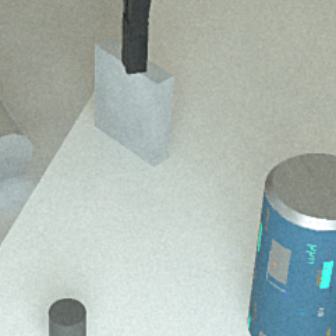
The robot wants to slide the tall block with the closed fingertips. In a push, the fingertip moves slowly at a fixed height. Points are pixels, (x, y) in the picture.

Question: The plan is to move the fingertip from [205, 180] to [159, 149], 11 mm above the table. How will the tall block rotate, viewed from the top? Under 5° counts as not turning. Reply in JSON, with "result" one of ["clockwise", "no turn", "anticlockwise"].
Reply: {"result": "no turn"}

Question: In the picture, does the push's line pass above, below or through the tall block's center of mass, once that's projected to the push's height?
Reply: Through it
